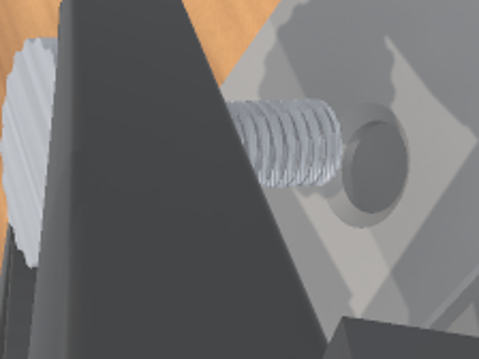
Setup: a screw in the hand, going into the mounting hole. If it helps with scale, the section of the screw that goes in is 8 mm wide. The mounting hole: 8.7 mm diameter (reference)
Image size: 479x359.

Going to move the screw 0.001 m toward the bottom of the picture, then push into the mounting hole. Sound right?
No. Swing the screw's rear end 12° toward the top of the picture and 8° toward the viewer, pivoting on its tip. Then make that move, and push it straight in.
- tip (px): (320, 141)
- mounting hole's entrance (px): (363, 164)
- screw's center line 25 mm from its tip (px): (61, 151)
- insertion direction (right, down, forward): [0.85, 0.23, 0.47]
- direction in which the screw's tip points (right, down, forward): [0.94, 0.02, 0.35]
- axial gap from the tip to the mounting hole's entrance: 0.006 m
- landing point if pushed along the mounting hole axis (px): (367, 151)
